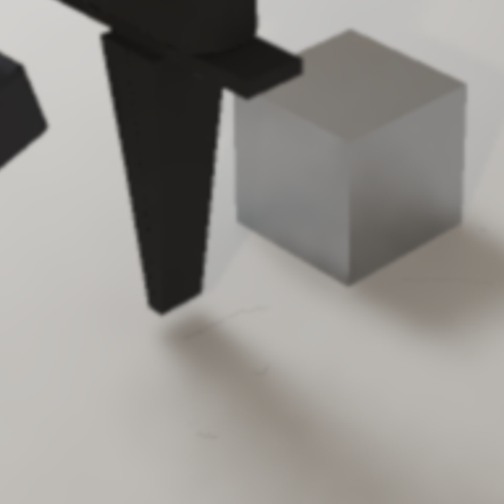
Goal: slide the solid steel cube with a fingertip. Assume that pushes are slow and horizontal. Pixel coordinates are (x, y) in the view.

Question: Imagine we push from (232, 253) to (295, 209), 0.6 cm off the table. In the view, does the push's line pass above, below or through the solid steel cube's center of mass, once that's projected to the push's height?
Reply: Above it

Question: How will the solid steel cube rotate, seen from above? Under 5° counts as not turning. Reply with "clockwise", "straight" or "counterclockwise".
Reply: clockwise
